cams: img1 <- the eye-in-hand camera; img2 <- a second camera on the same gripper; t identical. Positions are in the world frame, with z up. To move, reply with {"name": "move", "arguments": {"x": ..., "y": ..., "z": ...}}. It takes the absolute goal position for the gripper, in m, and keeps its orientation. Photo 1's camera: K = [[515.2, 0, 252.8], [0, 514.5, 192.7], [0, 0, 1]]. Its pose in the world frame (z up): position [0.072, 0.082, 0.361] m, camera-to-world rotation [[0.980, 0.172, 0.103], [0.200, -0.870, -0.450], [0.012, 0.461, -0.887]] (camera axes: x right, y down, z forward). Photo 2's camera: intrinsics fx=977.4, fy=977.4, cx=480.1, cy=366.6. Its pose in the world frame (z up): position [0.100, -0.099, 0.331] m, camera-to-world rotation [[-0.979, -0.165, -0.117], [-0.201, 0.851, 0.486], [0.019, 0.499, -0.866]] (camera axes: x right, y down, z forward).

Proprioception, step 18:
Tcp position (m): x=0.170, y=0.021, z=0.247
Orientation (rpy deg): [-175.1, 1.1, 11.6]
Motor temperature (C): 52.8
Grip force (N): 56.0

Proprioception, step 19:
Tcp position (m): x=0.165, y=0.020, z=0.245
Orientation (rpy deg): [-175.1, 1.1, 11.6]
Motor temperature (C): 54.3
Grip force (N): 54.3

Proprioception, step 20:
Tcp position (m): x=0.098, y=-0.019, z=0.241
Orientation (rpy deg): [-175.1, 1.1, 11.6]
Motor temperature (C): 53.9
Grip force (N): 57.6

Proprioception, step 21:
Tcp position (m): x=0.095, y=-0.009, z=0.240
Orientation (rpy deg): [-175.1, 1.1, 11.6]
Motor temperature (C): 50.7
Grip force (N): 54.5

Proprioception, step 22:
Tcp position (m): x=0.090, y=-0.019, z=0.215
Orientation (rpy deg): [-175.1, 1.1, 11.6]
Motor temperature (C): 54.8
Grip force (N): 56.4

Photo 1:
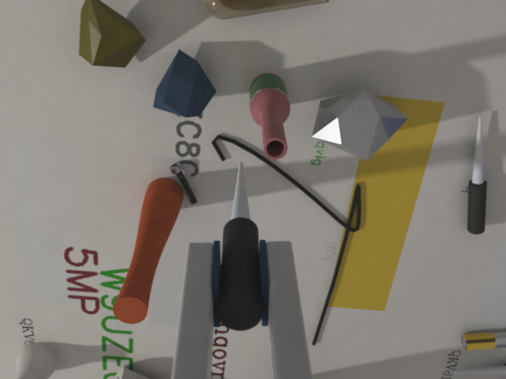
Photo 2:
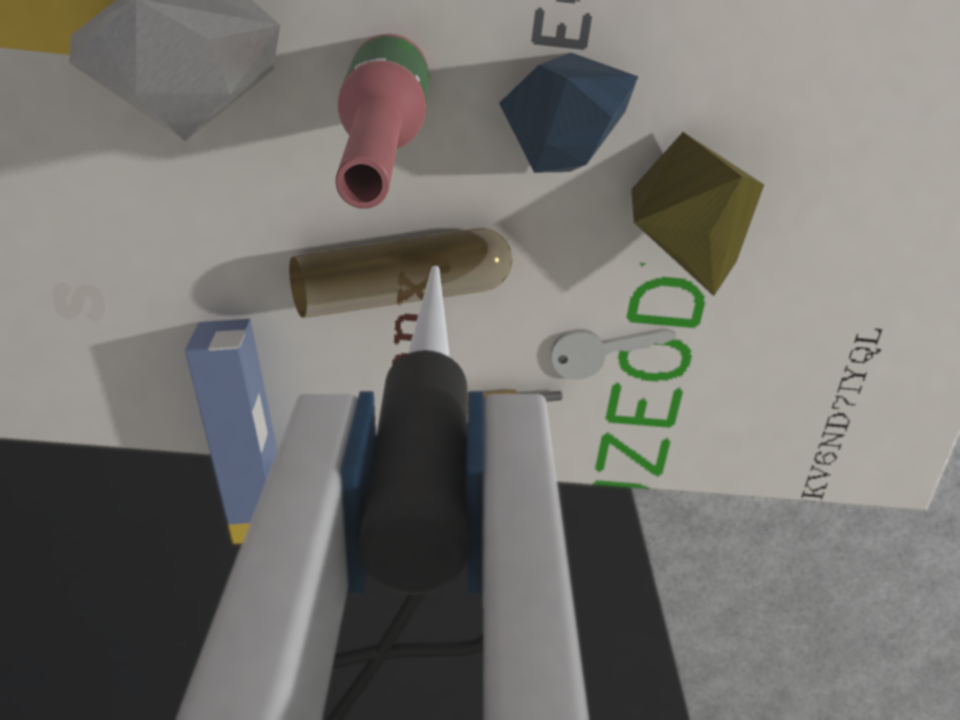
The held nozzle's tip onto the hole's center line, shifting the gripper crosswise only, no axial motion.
{"name": "move", "arguments": {"x": 0.109, "y": -0.022, "z": 0.215}}
